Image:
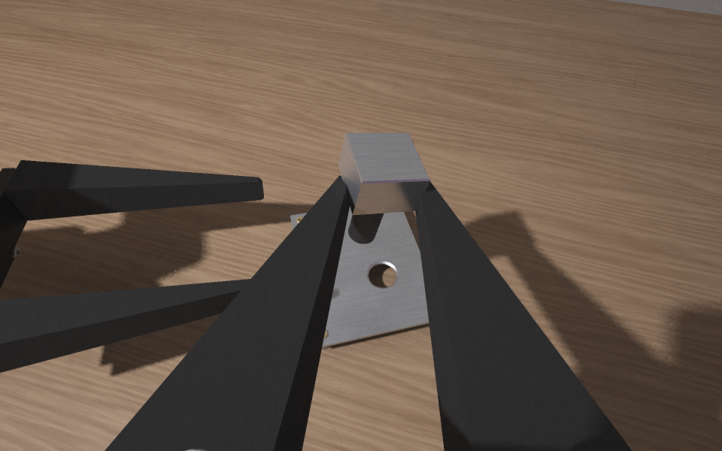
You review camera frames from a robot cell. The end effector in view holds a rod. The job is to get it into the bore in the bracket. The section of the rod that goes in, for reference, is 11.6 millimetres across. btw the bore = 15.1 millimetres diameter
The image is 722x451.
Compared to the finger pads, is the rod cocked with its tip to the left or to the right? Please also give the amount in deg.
Left, 12°
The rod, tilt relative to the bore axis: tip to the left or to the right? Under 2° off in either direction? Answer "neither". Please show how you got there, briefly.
Tip at (361, 232)
30 mm back along its center line: (378, 182)
If it were straight, that would be at (363, 181)
The difference has a component of 14.3 px to the right
At about 2.81 px/mm, that's 14.3 / 2.81 = 5.1 mm
Its top leans asin(5.1 / 30) = 10° that way, so its tip points to the left
Answer: Left
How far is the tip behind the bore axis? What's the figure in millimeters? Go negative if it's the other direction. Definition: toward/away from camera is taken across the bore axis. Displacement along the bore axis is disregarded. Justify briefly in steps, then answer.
Tip at (361, 232), bore at (382, 274)
Gap along the axis ≈ 53.3 mm
Pushed straight in, it lands at (359, 294)
Its miss has a component of 22.1 px toward the viewer
Scale that way ≈ 1.65 px/mm
Offset = 22.1 / 1.65 = 13.4 mm
Answer: -13.4
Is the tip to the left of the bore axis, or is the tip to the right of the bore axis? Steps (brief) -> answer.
Tip at (361, 232), bore at (382, 274)
Gap along the axis ≈ 53.3 mm
Pushed straight in, it lands at (359, 294)
Its miss has a component of 21.2 px to the left
Scale that way ≈ 1.88 px/mm
Offset = 21.2 / 1.88 = 11.3 mm
Answer: Left
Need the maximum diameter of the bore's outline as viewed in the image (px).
28 px
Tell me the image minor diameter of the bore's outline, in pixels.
24 px
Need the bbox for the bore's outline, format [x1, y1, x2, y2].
[368, 262, 396, 286]
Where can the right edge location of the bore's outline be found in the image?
(396, 275)
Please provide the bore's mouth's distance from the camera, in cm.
21.6 cm
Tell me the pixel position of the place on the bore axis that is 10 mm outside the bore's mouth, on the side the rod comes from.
(383, 264)
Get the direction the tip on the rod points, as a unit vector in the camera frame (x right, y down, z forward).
[-0.19, 0.61, 0.77]
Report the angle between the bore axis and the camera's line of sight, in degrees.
32°
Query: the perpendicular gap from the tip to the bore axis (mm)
17.5 mm
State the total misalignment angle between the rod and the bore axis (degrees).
10°
